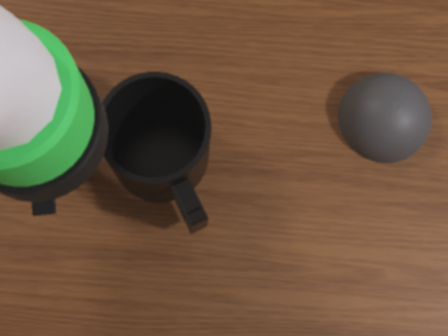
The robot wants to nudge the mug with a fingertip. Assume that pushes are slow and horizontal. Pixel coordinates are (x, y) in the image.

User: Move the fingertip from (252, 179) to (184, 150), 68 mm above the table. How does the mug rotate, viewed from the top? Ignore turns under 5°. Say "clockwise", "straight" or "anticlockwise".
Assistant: straight
